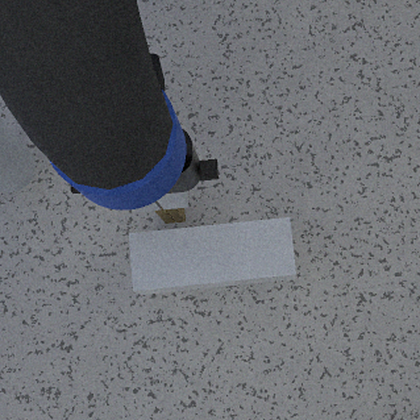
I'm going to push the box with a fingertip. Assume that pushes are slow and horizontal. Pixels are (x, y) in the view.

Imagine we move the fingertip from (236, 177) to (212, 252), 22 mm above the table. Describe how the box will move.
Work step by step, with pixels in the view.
In the view, it goes mostly down.
The center of mass is at (214, 256).
The push's line passes through the center of mass.
Pushing down, through the center of mass, slides it with almost no turn.
Answer: It slides along with almost no turn.
